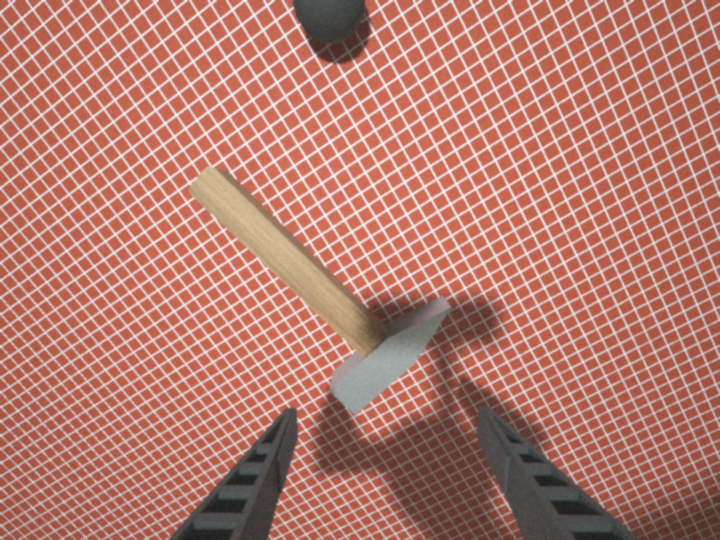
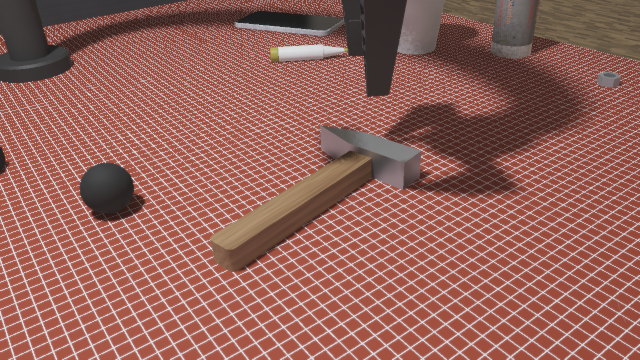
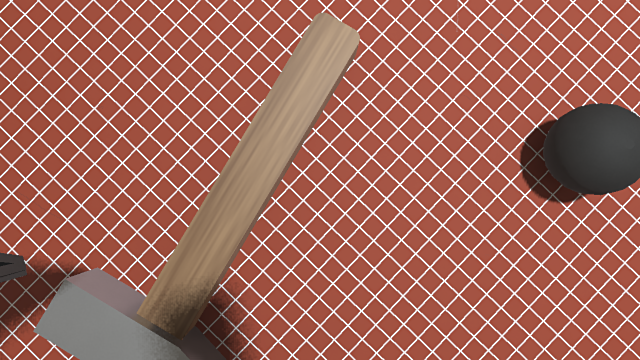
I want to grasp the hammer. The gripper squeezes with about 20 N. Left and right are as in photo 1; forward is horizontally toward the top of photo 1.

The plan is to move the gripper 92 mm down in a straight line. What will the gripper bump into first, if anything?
The table
